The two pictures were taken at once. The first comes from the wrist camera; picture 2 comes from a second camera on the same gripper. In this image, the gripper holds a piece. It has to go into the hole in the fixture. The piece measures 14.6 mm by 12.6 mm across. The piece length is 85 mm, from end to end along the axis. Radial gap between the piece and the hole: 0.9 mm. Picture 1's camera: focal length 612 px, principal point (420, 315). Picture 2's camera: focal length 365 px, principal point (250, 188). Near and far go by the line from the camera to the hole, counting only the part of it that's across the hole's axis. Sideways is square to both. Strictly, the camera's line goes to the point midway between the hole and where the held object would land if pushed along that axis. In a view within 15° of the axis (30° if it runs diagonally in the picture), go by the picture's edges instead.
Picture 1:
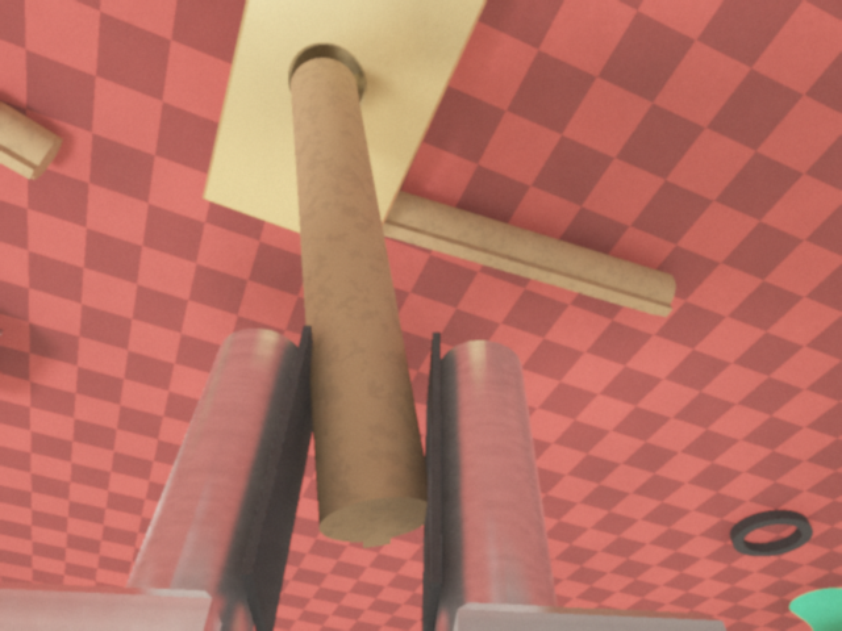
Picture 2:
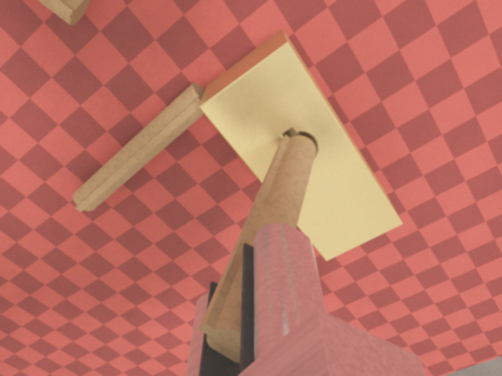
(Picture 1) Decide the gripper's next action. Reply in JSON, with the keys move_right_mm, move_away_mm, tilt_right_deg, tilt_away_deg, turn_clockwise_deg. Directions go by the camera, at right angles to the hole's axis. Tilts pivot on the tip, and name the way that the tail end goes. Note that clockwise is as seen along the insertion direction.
{"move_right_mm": 0.3, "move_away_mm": -0.4, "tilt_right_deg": -15, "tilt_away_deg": -5, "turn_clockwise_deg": 20}
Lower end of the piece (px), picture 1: (324, 88)
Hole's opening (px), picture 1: (327, 83)
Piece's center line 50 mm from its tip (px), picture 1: (348, 282)
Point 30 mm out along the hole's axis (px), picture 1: (300, 155)
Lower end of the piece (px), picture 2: (299, 149)
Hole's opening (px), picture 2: (299, 149)
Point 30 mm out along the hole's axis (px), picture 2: (308, 189)
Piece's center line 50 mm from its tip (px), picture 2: (271, 235)
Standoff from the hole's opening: 2 mm
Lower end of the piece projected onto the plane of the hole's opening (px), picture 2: (299, 147)
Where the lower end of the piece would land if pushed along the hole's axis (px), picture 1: (325, 85)
